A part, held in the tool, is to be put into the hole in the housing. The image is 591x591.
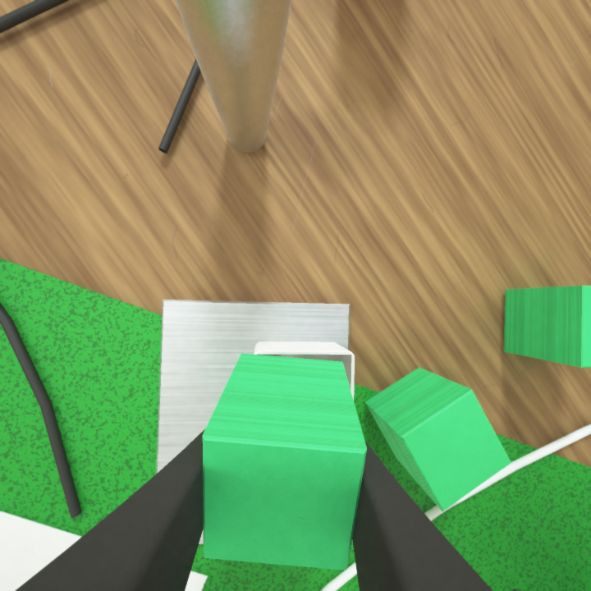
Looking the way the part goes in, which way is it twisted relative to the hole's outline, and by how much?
Clockwise, 2°
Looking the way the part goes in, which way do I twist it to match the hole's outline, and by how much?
Counterclockwise, 2°
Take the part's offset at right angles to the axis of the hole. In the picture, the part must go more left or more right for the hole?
More right
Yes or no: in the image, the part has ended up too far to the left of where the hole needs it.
Yes
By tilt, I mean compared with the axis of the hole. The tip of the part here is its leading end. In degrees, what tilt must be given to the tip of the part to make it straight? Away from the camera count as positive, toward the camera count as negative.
+12°
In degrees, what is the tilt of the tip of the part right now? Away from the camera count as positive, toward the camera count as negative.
-12°
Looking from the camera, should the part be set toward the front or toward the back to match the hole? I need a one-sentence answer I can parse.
It should be set toward the back.
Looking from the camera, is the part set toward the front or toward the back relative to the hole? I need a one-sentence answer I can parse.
It is set toward the front.
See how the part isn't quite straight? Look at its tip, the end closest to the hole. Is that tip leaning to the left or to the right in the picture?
Right
